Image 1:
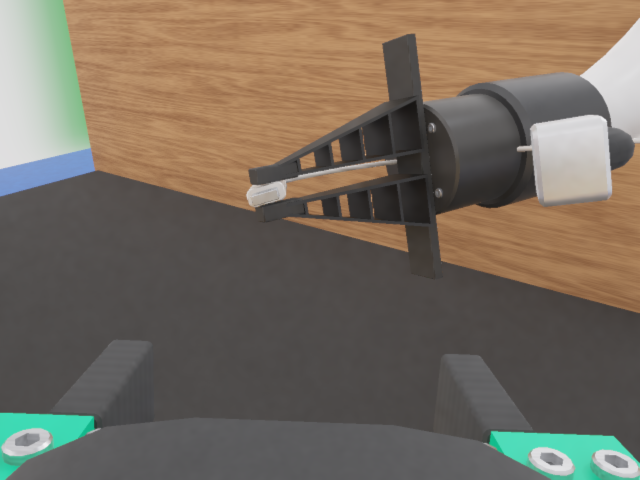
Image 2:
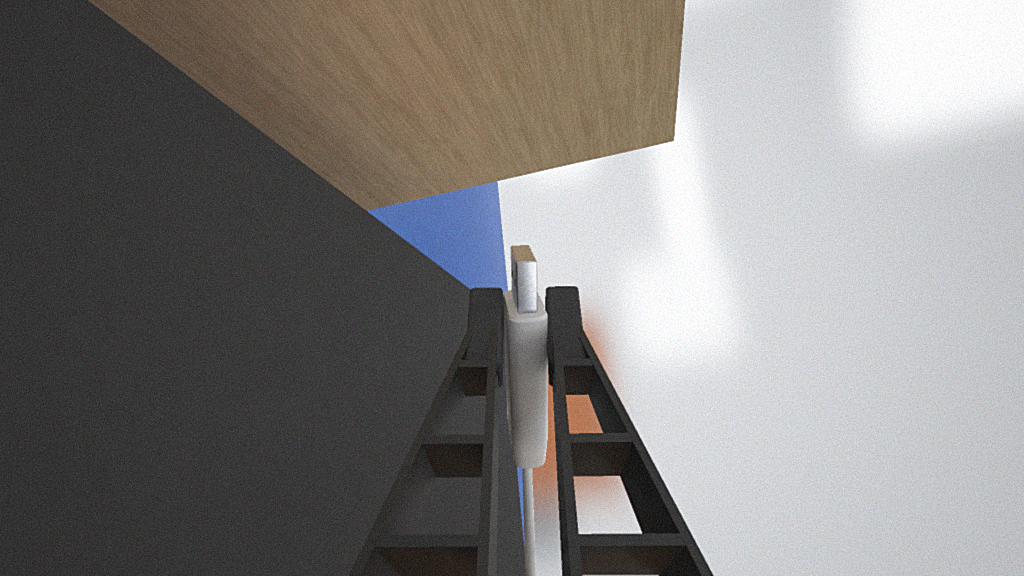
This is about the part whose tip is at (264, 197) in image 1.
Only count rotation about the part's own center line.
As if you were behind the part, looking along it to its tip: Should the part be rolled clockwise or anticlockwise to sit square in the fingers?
anticlockwise

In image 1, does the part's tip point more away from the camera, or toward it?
toward

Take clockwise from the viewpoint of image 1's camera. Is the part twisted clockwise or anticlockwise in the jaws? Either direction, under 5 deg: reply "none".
anticlockwise

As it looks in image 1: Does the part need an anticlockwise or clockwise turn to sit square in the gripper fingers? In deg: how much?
7.1 deg clockwise

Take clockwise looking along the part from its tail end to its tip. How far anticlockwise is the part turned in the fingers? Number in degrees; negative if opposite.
-7.1
